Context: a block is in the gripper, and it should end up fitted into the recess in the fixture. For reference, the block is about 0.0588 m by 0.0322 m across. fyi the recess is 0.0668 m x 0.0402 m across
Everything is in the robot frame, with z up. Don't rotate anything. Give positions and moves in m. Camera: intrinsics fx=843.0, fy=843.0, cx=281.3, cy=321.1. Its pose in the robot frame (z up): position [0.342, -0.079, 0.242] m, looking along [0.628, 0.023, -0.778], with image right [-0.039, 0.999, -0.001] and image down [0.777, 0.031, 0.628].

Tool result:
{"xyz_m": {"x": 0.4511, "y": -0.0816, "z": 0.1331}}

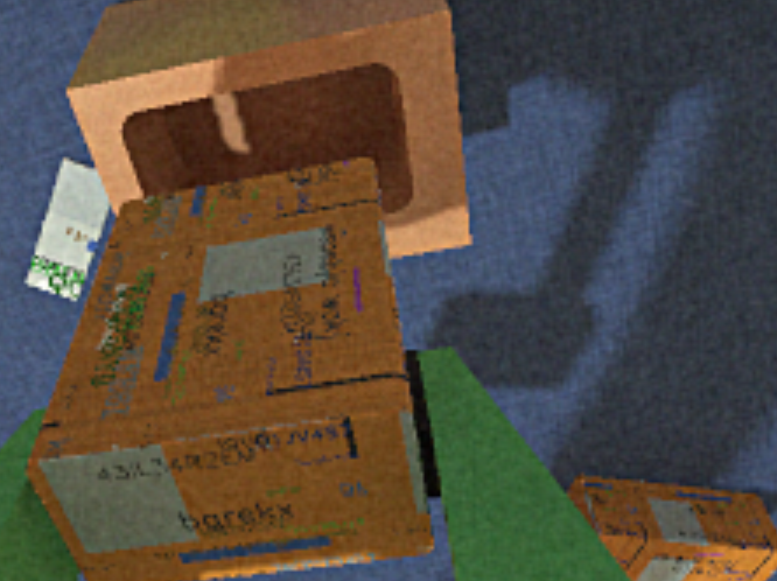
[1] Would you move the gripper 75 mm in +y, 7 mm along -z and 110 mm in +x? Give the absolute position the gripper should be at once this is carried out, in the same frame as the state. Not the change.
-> {"x": 0.5611, "y": -0.0066, "z": 0.1261}
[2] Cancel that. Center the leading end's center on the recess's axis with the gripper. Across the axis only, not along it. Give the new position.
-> {"x": 0.4413, "y": -0.0792, "z": 0.1331}
